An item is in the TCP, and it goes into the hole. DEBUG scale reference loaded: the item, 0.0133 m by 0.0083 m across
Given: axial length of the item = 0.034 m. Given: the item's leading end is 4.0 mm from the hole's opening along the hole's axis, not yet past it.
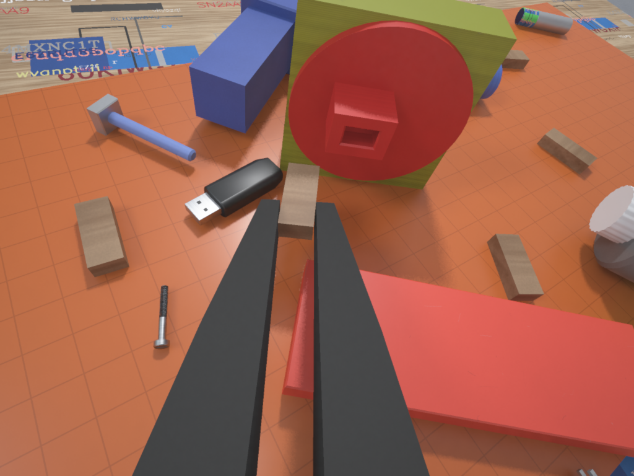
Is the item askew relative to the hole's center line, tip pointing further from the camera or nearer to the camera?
Further

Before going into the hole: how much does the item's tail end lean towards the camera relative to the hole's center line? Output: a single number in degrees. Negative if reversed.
+4

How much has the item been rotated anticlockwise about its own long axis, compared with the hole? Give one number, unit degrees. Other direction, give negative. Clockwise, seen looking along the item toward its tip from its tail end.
+5

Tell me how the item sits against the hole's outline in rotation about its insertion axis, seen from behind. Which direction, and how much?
Counterclockwise, 5 degrees

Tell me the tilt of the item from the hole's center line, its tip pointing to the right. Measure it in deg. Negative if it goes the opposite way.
+2

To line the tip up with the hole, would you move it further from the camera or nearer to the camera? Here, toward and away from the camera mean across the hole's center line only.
Nearer

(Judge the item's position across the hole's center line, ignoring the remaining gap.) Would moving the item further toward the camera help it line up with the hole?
Yes

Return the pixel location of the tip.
(303, 171)

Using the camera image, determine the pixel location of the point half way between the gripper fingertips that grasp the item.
(297, 210)

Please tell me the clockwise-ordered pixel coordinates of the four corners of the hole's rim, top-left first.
(345, 127), (379, 132), (373, 148), (341, 143)

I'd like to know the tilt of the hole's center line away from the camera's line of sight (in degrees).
41

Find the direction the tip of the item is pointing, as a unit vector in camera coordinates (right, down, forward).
[0.08, -0.79, 0.61]

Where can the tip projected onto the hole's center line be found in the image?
(360, 145)

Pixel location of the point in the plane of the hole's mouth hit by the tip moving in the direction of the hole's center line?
(304, 164)

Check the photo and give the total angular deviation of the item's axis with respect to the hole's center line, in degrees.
5
